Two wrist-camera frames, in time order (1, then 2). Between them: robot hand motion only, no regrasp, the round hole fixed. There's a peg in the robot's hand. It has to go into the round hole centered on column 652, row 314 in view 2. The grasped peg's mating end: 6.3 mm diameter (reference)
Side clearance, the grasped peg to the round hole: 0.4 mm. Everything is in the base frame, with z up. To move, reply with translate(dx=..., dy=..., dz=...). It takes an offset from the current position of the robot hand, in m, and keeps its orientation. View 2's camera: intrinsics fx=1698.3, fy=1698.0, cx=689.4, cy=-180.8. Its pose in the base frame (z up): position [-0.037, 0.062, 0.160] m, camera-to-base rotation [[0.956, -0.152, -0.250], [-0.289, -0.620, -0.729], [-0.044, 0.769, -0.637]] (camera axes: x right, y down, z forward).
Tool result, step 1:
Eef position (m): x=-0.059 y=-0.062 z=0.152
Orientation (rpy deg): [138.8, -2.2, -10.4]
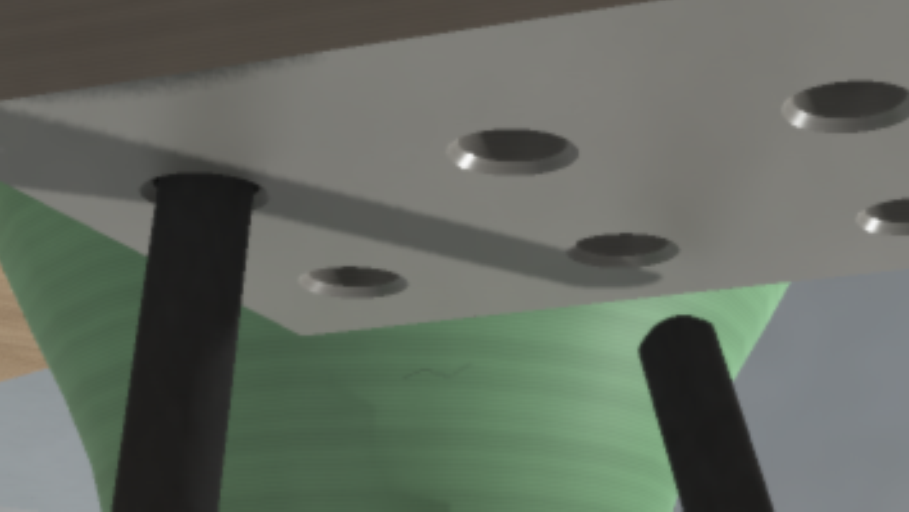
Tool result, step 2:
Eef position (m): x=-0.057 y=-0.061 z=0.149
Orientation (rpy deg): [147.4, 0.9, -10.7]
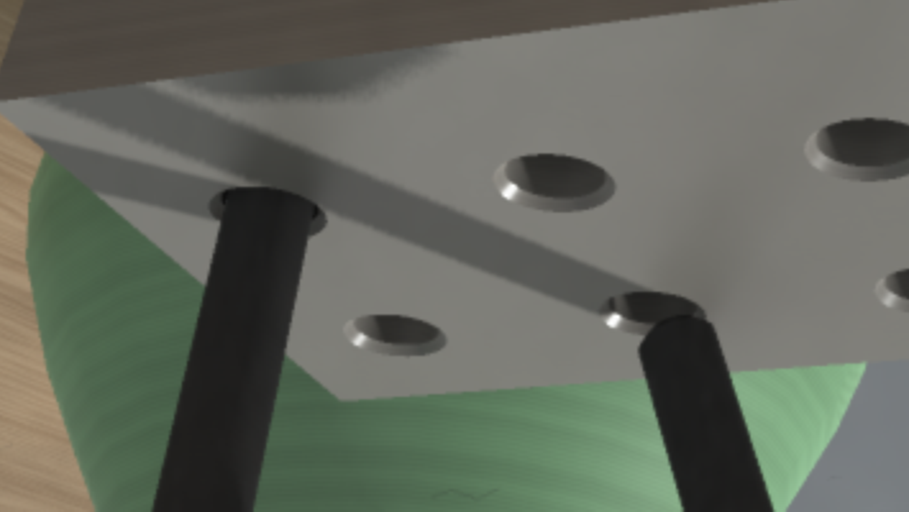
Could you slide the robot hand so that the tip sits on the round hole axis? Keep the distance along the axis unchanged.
translate(dx=-0.001, dy=0.001, dz=0.000)

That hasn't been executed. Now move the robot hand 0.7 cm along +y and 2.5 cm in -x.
translate(dx=-0.025, dy=0.007, dz=0.000)

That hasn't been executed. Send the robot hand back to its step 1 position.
translate(dx=-0.002, dy=-0.001, dz=0.003)
